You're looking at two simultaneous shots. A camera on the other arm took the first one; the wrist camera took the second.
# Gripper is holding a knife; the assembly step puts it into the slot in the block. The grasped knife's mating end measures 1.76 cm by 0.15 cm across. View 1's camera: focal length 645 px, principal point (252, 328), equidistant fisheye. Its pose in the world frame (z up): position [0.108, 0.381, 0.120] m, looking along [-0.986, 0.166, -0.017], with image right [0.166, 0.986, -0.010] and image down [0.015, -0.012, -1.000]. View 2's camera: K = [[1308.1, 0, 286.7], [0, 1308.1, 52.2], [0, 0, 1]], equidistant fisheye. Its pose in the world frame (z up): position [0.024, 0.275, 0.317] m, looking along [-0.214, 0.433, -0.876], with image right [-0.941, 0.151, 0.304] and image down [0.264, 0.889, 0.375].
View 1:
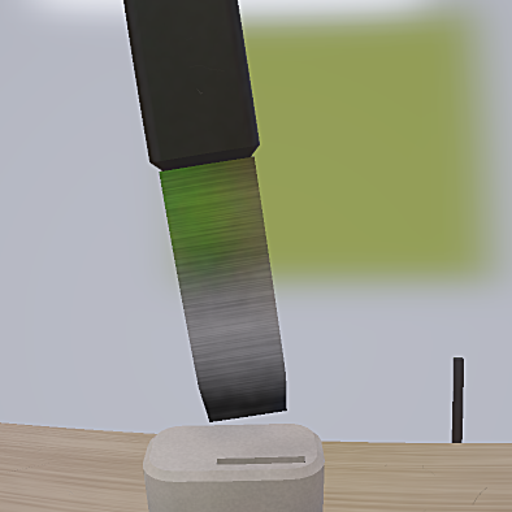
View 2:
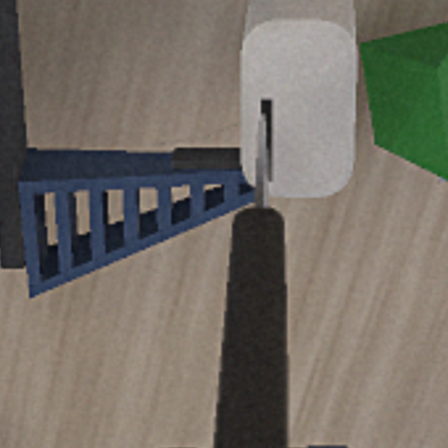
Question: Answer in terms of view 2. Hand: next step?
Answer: Swing the knife's rear end 7° to the far side, pivoting on its leading end. Roll it 2° clockwise, as seen from its rear end. Move the knife 2.3 mm to the far side. Then push it straight in.
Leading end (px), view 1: (248, 416)
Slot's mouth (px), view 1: (260, 460)
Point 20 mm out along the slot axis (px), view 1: (258, 374)
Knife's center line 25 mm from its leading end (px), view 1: (228, 299)
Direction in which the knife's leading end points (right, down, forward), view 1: [0.15, 0.94, 0.31]
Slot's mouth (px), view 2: (266, 140)
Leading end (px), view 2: (264, 153)
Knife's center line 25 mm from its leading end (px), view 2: (262, 201)
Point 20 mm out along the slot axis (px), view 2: (262, 186)
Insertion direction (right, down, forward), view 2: [0.02, -0.37, 0.93]
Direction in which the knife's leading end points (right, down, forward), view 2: [0.00, -0.26, 0.97]
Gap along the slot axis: 10.9 mm
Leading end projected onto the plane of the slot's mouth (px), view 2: (266, 130)
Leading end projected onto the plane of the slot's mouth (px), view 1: (249, 461)
